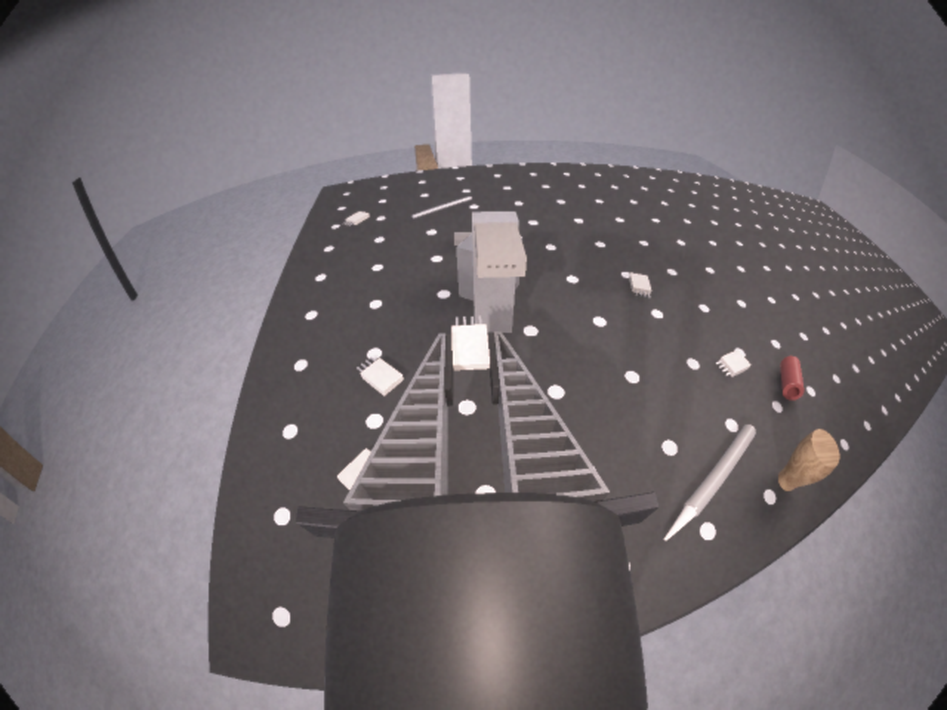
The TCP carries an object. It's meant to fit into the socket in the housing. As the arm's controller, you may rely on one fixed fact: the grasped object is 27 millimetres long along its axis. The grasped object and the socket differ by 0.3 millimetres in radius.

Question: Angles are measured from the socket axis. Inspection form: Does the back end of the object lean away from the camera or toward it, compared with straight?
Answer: The back end leans 7° away from the camera.

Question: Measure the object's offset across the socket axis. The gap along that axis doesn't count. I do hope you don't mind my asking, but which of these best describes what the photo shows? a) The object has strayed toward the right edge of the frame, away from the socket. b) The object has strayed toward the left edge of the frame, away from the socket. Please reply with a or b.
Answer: b

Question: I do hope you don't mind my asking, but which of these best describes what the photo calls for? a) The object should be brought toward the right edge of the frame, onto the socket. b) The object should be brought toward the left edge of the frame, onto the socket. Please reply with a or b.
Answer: a

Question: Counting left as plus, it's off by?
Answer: 17 mm

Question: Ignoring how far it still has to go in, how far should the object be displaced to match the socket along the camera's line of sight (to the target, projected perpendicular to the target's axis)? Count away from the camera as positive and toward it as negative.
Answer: -20 mm

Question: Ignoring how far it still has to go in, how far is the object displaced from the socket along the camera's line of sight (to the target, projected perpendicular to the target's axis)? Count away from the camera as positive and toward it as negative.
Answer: +20 mm
